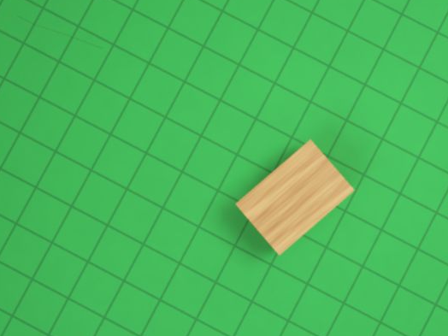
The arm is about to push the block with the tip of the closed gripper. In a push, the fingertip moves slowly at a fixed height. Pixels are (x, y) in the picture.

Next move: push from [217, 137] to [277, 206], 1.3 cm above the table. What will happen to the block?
It slides, and turns counterclockwise by about 20° (seen from above).
